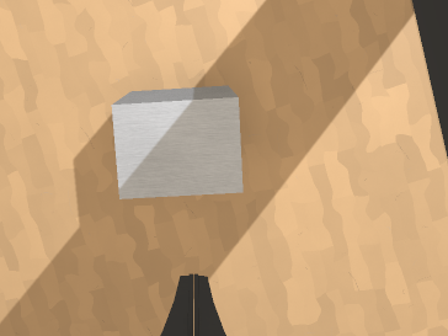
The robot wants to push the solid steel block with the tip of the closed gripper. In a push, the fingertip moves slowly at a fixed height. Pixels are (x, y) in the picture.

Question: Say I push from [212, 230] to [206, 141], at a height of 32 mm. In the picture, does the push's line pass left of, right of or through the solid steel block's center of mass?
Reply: Right of it

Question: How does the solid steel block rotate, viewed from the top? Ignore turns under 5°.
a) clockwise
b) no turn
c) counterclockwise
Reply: c
